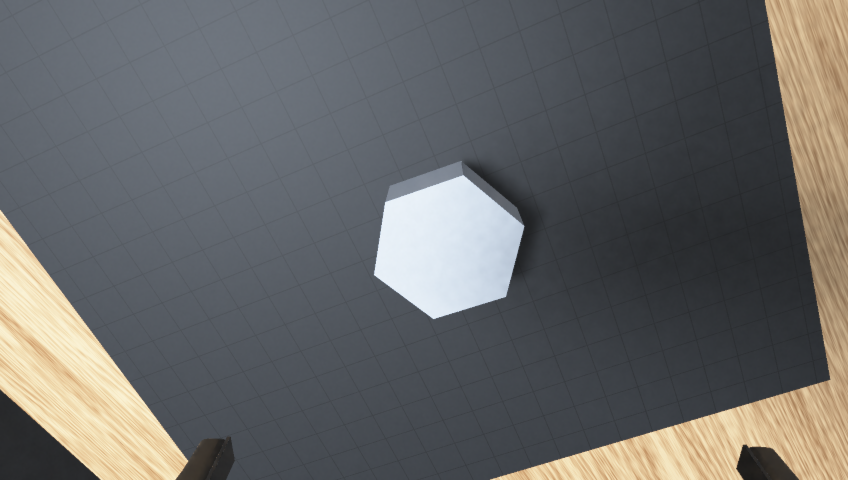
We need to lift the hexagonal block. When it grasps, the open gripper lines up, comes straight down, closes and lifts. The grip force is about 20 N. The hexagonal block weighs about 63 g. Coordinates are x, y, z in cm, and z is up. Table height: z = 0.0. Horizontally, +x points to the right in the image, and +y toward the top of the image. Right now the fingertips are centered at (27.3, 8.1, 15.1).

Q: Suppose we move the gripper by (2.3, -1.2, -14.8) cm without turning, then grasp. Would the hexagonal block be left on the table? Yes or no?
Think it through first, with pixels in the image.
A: Open fingertips: (394, 235) and (620, 237)
Their height above the table: 0.2 cm
Way in: a finger hits the hexagonal block at (391, 259).
Answer: Yes

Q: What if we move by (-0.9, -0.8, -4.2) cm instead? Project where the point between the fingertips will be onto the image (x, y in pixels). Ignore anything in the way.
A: (439, 366)

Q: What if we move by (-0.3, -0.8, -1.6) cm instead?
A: (466, 428)

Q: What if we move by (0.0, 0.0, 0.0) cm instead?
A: (483, 450)
